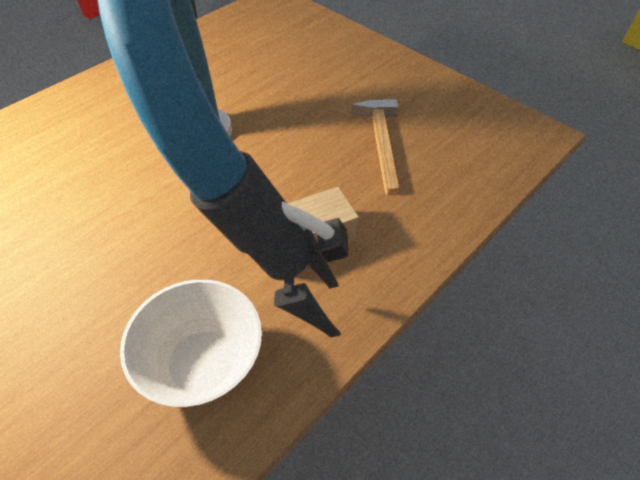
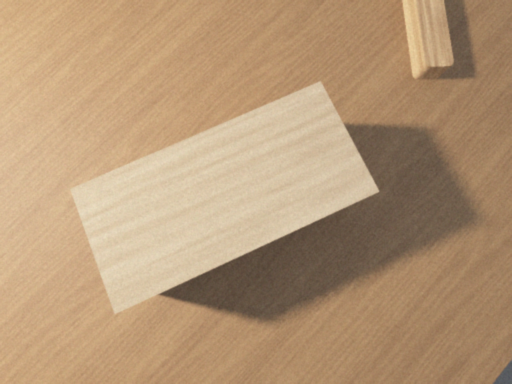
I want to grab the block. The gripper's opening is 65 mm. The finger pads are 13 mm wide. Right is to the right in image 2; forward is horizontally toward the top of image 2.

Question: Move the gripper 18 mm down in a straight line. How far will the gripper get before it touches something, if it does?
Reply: All the way
